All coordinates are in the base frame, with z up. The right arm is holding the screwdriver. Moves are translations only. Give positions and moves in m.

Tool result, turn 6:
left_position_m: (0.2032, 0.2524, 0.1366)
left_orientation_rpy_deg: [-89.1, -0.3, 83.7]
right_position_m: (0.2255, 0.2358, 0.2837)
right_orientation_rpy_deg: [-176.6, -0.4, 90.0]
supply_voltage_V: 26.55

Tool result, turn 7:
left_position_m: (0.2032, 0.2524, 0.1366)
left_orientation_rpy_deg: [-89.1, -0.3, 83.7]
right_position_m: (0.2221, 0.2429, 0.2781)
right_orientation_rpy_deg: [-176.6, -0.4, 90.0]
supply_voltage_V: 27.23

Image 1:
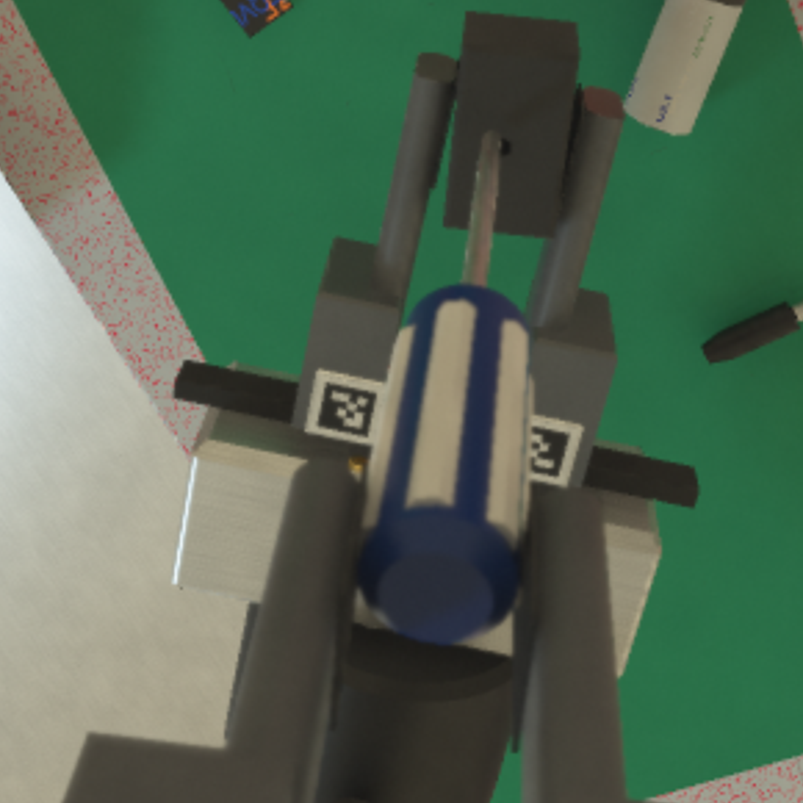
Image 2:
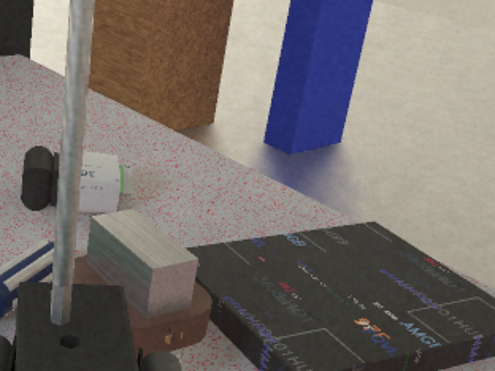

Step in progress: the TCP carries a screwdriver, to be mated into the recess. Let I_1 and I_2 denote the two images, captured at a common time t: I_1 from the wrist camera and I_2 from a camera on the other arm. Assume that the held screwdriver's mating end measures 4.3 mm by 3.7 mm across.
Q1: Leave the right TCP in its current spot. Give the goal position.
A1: (0.2221, 0.2429, 0.2781)
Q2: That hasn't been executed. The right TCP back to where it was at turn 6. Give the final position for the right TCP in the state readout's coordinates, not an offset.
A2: (0.2255, 0.2358, 0.2837)
